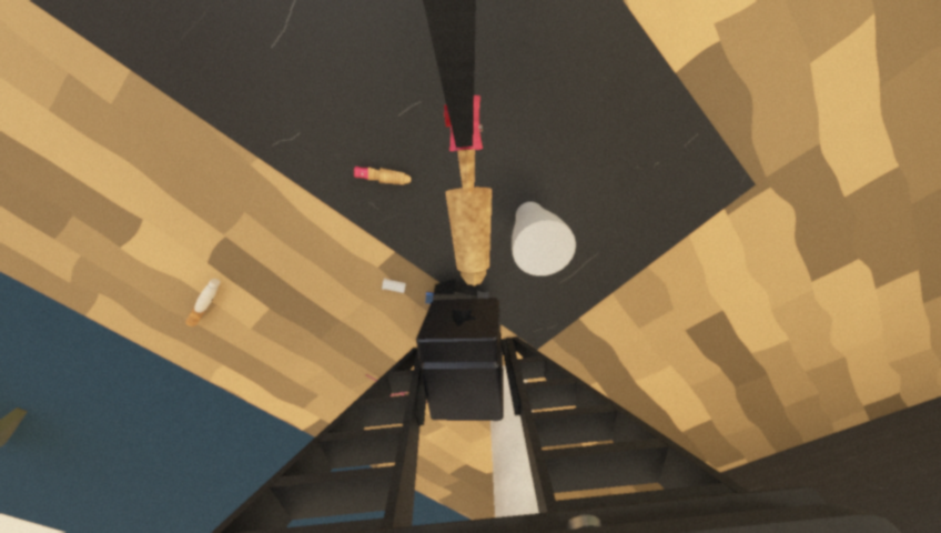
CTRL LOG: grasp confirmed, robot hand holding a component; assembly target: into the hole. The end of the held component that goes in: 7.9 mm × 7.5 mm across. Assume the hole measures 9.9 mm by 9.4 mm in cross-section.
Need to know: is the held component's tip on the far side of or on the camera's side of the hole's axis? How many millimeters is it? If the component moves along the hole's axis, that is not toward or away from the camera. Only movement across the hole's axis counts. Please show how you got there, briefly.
Tip at (474, 283), hole at (460, 316)
Gap along the axis ≈ 2.0 mm
Pushed straight in, it lands at (474, 288)
Its miss has a component of 26.1 px away from the camera
Scale that way ≈ 1.59 px/mm
Offset = 26.1 / 1.59 = 16.4 mm
=> Far side, 16.4 mm

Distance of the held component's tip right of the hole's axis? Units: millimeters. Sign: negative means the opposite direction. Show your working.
Tip at (474, 283), hole at (460, 316)
Gap along the axis ≈ 2.0 mm
Pushed straight in, it lands at (474, 288)
Its miss has a component of 16.7 px right
Scale that way ≈ 3.32 px/mm
Offset = 16.7 / 3.32 = 5.0 mm
=> 5.0

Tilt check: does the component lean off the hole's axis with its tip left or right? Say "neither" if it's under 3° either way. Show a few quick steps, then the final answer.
Tip at (474, 283)
30 mm back along its center line: (468, 188)
If it were straight, that would be at (465, 188)
The difference has a component of 3.4 px right
At about 3.47 px/mm, that's 3.4 / 3.47 = 1.0 mm
Its tail end leans asin(1.0 / 30) = 2° that way, so its tip points left
=> neither

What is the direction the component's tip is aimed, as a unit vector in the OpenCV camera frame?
[0.06, 0.93, 0.37]
